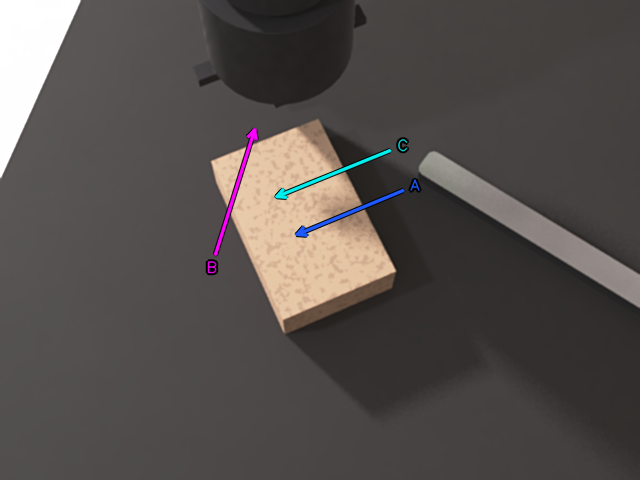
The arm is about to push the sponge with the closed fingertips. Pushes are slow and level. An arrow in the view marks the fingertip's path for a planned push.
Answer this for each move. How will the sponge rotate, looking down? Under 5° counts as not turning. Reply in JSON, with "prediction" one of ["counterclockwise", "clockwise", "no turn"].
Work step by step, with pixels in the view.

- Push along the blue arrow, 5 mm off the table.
Center of mass: (301, 224)
Path: (402, 190) to (297, 234)
Looking along the push, its line passes 1 mm left of the center of mass.
That leaves almost no lever to turn it.
Answer: {"prediction": "no turn"}
